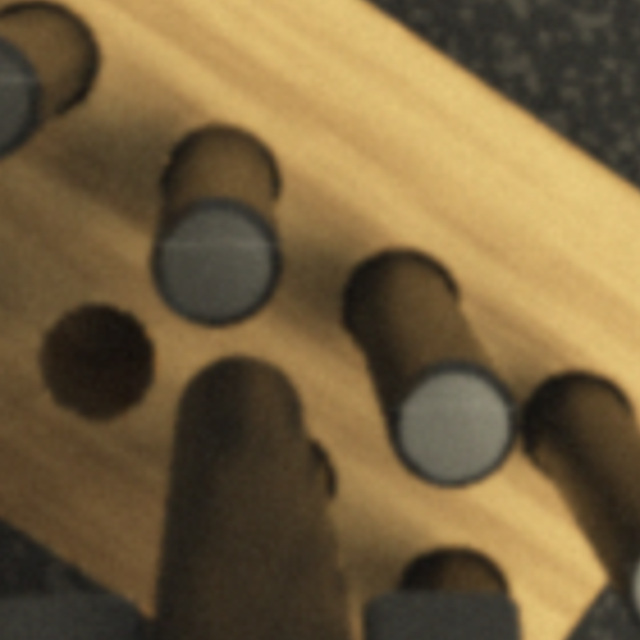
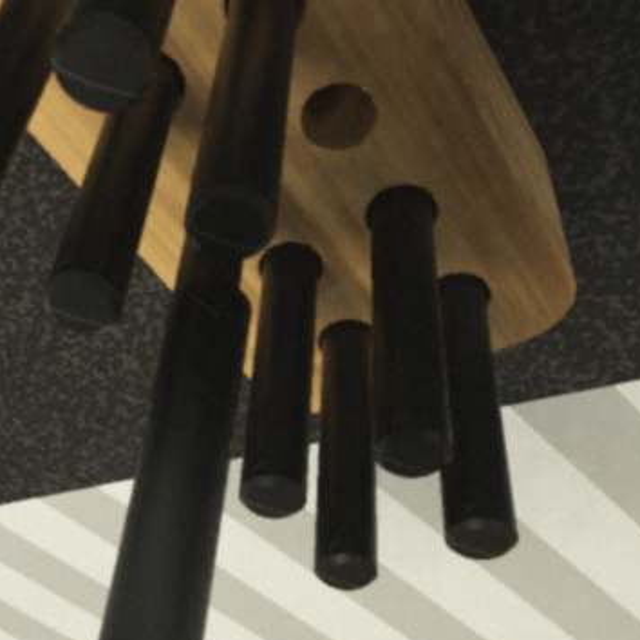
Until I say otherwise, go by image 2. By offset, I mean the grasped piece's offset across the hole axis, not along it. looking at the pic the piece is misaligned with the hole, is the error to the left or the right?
to the left
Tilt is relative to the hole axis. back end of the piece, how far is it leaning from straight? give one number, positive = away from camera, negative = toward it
+2.1°
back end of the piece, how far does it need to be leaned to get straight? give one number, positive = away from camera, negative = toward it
-2.1°
